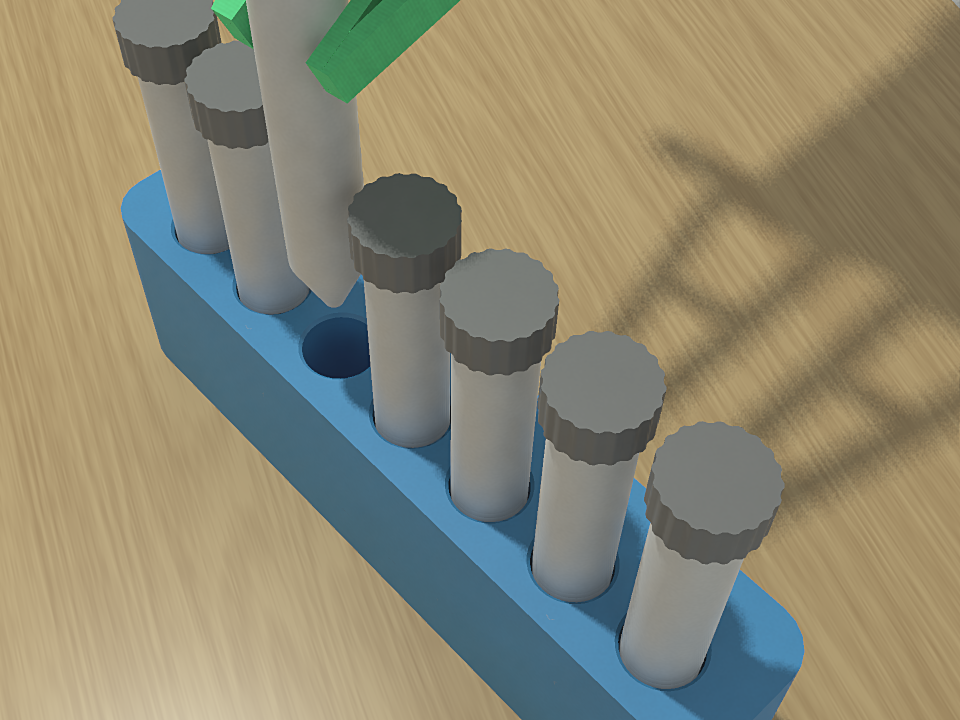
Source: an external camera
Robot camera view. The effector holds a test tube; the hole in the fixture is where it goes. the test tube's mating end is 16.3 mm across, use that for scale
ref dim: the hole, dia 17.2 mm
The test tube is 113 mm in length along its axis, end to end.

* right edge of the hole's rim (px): [378, 341]
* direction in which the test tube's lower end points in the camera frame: [-0.01, 0.58, 0.81]
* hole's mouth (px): [340, 345]
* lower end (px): [334, 299]
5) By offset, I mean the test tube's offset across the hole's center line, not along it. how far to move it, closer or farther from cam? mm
farther, 4 mm
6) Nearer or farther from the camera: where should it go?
farther
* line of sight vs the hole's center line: 37°
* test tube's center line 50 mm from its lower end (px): [312, 125]
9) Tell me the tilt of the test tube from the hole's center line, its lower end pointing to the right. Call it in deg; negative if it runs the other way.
0
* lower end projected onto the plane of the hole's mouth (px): [340, 358]
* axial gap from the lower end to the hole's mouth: 21 mm
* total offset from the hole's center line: 4 mm
